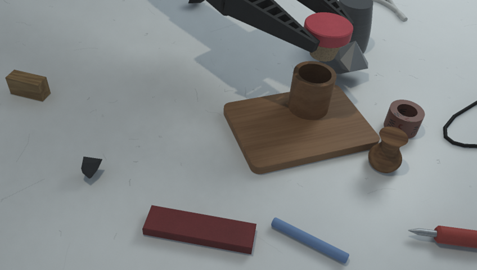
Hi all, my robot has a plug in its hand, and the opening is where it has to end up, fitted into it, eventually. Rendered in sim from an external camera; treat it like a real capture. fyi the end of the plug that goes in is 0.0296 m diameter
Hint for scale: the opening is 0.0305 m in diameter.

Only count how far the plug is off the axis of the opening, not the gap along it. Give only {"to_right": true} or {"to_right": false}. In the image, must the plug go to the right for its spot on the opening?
{"to_right": false}
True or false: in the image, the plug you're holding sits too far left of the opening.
False
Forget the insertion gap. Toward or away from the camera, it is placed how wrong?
Too far away from the camera
